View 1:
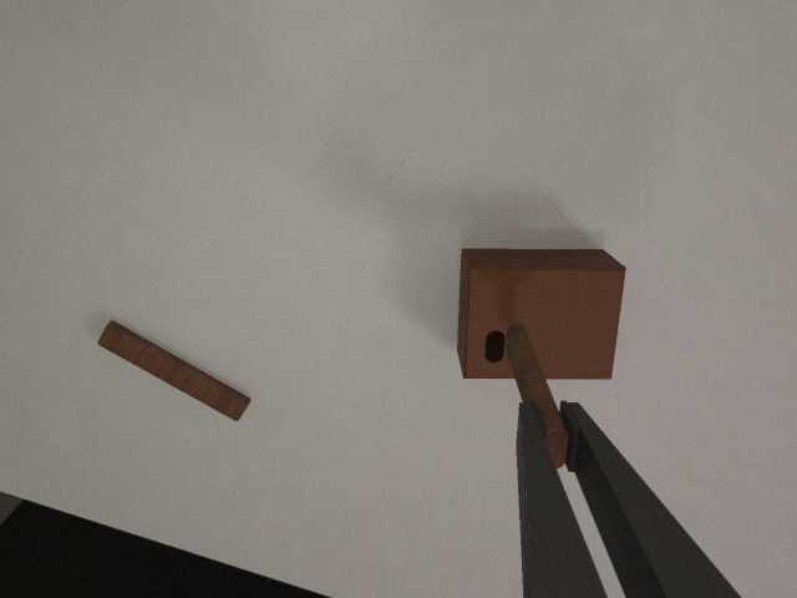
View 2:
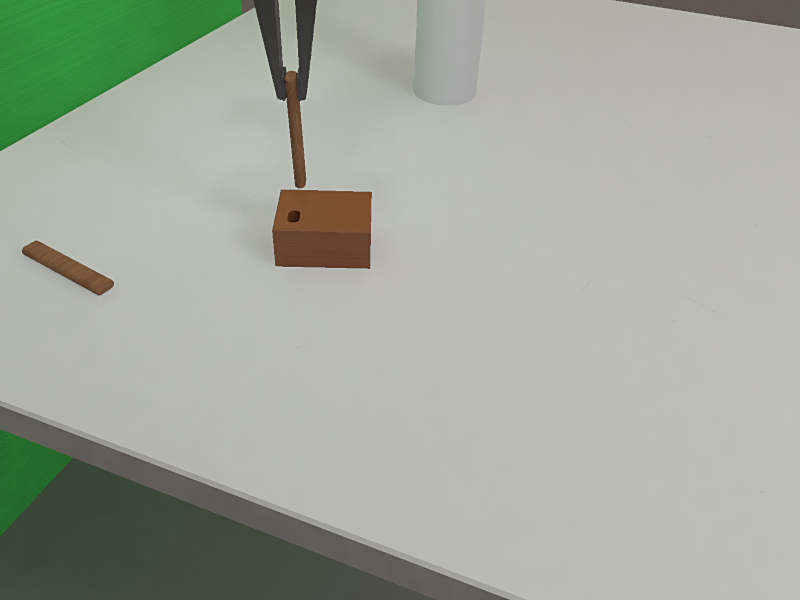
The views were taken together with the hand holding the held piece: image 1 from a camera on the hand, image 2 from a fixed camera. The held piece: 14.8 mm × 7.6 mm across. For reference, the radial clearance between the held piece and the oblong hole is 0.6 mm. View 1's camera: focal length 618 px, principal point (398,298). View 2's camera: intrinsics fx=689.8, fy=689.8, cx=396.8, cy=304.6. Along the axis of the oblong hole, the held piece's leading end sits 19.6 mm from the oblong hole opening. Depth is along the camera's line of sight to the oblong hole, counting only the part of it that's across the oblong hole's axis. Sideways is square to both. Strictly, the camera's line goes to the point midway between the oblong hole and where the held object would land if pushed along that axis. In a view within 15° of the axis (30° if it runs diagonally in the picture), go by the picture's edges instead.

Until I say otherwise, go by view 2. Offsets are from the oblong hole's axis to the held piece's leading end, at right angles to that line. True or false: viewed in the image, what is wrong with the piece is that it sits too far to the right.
True

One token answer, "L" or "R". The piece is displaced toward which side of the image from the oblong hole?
R

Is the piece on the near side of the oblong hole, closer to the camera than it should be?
No

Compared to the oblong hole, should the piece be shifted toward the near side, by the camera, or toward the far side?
Toward the near side, 12.0 mm.

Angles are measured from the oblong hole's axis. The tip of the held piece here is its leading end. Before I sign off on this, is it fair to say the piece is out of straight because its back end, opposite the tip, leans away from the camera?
No

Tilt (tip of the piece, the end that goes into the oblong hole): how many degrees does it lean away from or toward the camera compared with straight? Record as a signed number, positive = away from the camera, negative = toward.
2°

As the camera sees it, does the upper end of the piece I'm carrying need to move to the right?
Yes

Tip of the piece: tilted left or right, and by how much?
Right by 2°

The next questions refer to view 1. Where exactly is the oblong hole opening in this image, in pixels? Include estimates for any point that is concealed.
(494,346)

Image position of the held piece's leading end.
(514,337)

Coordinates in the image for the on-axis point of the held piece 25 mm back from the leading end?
(524,365)

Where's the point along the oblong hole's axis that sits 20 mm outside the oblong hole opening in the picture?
(501,365)

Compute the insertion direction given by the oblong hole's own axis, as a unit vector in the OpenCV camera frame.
[0.00, -0.33, 0.95]

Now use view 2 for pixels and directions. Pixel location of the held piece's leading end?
(300,183)

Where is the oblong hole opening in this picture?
(293,216)

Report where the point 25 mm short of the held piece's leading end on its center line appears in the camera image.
(297,152)

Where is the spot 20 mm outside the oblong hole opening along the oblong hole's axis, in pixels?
(292,192)

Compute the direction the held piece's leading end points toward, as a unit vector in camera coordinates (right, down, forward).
[-0.02, 0.73, 0.68]

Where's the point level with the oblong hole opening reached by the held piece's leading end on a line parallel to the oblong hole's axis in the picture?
(302,206)

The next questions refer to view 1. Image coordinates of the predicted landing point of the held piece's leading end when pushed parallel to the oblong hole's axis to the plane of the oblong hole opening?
(507,320)

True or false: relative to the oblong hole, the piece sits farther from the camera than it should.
False

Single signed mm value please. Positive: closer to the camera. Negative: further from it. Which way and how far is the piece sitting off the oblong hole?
9.7
